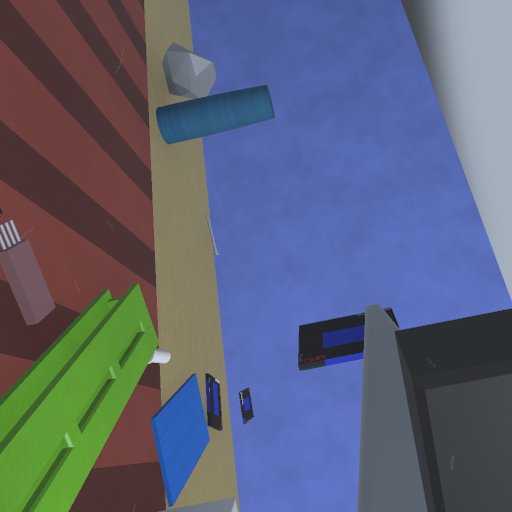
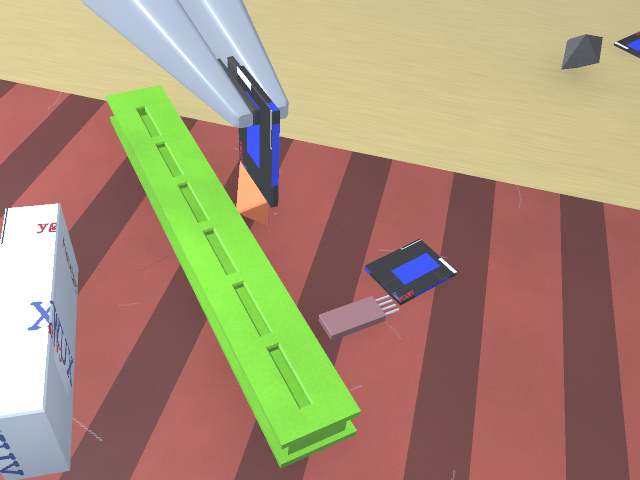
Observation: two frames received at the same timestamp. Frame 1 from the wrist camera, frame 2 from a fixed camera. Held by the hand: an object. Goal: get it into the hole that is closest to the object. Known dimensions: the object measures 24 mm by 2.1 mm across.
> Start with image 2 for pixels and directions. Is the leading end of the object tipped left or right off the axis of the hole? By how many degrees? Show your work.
Leading end at [258, 182]
30 mm back along its center line: [257, 94]
If it were straight, that would be at [258, 94]
The difference has a component of 0.6 px left
At about 3.81 px/mm, that's 0.6 / 3.81 = 0.2 mm
Its tail end leans asin(0.2 / 30) = 0° that way
Answer: 0 deg
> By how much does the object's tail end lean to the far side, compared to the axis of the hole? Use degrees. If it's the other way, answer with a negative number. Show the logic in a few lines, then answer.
If it were straight, the object would be seen about 50° from end-on
It's seen about 51° from end-on
Its tail end leans 51 - 50 = 1° to the far side, so its leading end points to the near side
Answer: +1
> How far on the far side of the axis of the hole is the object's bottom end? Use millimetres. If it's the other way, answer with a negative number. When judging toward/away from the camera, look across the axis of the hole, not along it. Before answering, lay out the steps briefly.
Image 2: leading end at [258, 182], hole at [251, 307]
Image 1: leading end at [299, 346], hole at [97, 397]
Let g be the gap along the axis, d the offset away from image 2's camera, and s the offset to the right in image 2
s ≈ 2.2 mm
In image 2 it looks 36.6 mm out along the axis: 0.63 g + 0.77 d - 0.01 s = 36.6
In image 1 it looks 59.1 mm out along the axis: 0.88 g - 0.47 d - 0.07 s = 59.1
Solving: g = 64.5 mm, d = -5.2 mm
Answer: -5.2
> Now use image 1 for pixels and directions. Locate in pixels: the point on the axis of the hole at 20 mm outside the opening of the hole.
[159, 384]
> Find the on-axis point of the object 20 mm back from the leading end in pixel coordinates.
[361, 334]
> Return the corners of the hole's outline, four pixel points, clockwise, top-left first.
[111, 368], [114, 377], [81, 430], [77, 419]
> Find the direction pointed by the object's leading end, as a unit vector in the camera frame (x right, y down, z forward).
[-0.98, 0.21, 0.06]
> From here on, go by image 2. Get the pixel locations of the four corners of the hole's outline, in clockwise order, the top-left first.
[234, 285], [243, 282], [270, 331], [261, 334]
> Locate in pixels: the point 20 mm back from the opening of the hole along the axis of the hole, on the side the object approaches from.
[251, 270]
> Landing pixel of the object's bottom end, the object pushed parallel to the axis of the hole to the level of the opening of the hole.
[258, 319]
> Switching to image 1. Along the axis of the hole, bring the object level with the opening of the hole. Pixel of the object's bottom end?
[105, 385]
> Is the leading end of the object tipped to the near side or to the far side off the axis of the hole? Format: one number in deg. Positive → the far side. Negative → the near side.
+1
